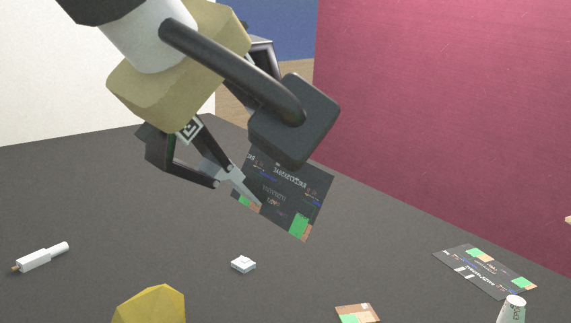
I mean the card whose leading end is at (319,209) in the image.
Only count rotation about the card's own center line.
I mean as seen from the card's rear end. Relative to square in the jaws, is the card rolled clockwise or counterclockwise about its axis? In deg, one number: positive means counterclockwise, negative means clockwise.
-22.8
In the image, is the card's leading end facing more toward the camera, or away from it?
Toward
